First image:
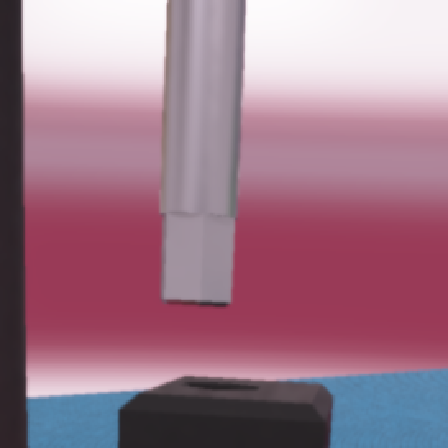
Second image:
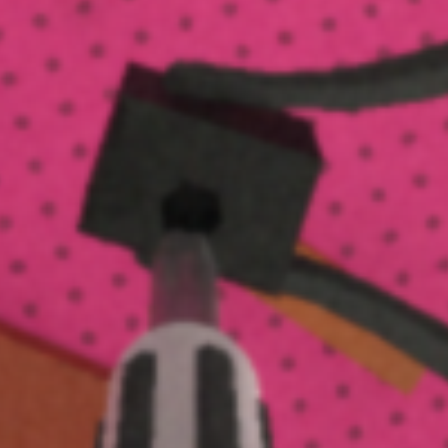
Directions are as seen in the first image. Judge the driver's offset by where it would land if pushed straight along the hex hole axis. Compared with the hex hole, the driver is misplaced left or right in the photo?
Left

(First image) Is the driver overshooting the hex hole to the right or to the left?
left

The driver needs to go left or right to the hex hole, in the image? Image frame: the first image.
Right
